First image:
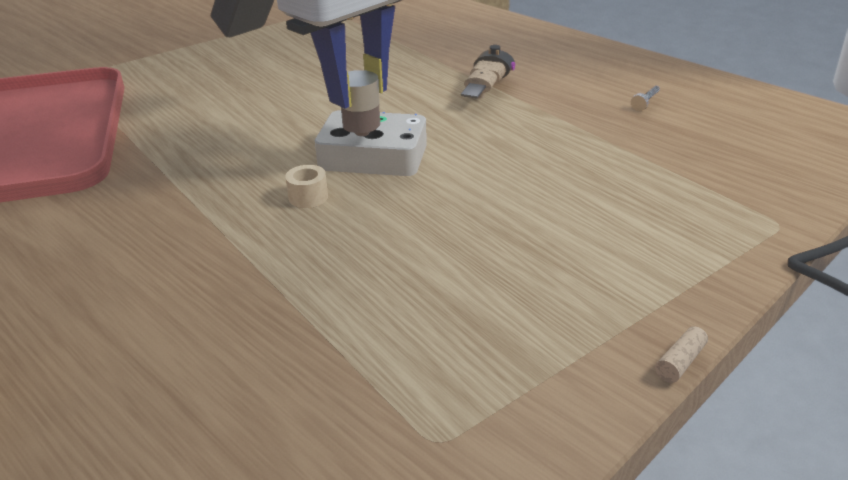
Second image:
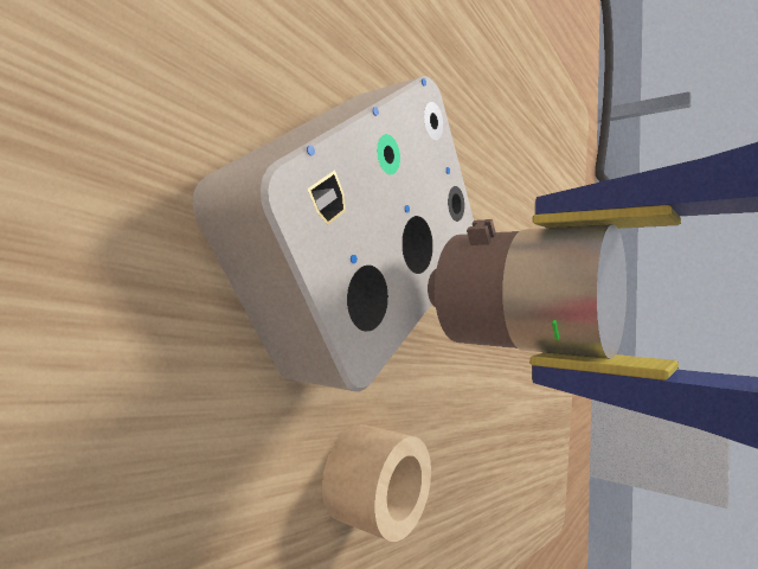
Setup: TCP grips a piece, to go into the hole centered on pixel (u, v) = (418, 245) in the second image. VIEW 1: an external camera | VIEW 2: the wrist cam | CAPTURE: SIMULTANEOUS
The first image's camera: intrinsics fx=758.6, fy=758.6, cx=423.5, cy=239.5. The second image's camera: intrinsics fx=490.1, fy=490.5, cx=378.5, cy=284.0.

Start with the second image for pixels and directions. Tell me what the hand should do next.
Shift the piece 11.3 mm up in the image. Then push it straight in.
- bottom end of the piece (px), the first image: (362, 133)
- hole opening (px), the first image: (373, 134)
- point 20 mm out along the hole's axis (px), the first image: (371, 109)
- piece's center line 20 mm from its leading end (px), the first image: (360, 107)
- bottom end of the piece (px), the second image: (437, 288)
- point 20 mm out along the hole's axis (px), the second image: (488, 242)
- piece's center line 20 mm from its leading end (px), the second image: (511, 289)
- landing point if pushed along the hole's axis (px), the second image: (419, 287)
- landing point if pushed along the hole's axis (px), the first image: (362, 140)

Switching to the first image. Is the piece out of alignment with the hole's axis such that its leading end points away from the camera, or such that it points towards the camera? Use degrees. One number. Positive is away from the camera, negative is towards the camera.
0
